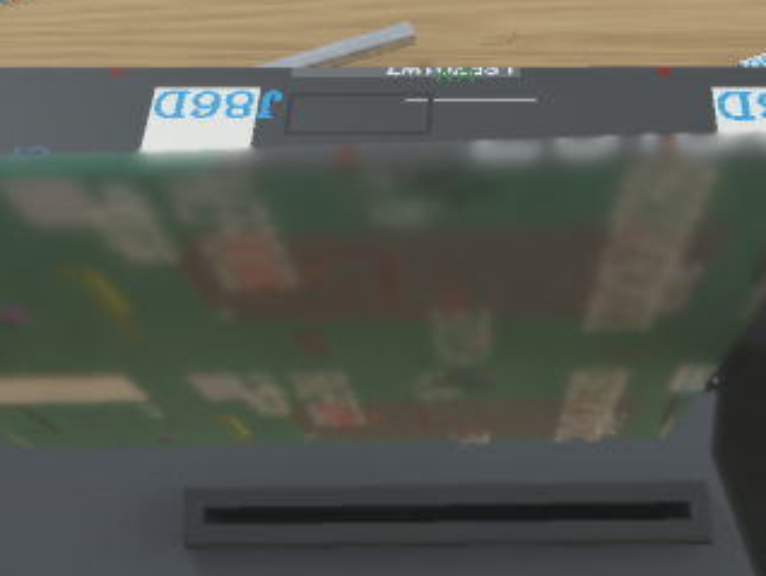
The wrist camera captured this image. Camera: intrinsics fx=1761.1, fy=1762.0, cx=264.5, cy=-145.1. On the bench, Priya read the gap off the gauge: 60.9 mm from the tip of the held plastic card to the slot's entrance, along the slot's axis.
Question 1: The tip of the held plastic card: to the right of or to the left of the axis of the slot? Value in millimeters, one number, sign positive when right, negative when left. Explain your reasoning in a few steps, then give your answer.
Tip at x=334, y=438, slot at x=443, y=513
Gap along the axis ≈ 60.9 mm
Pushed straight in, it lands at x=376, y=500
Its miss has a component of 67.0 px left
Scale that way ≈ 8.81 px/mm
Offset = 67.0 / 8.81 = 7.6 mm
=> -7.6
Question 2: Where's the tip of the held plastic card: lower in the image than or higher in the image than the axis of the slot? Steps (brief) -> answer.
Tip at x=334, y=438, slot at x=443, y=513
Gap along the axis ≈ 60.9 mm
Pushed straight in, it lands at x=376, y=500
Its miss has a component of 13.0 px toward the top of the picture
Scale that way ≈ 9.35 px/mm
Offset = 13.0 / 9.35 = 1.4 mm
=> higher
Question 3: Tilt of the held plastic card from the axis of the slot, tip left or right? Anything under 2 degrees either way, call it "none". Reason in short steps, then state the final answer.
Tip at x=334, y=438
50 mm back along its center line: x=264, y=329
If it were straight, that would be at x=266, y=336
The difference has a component of 1.2 px left
At about 17.31 px/mm, that's 1.2 / 17.31 = 0.1 mm
Its back end leans asin(0.1 / 50) = 0° that way
=> none
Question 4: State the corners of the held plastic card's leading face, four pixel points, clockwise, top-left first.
x=32, y=437, x=647, y=427, x=648, y=439, x=31, y=448
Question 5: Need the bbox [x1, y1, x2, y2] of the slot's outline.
[207, 501, 687, 524]
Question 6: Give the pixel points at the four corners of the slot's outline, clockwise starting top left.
x=207, y=507, x=685, y=501, x=687, y=519, x=207, y=524
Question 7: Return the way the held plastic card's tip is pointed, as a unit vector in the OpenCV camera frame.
[0.12, 0.42, 0.90]
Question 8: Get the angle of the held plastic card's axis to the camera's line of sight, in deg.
8 degrees
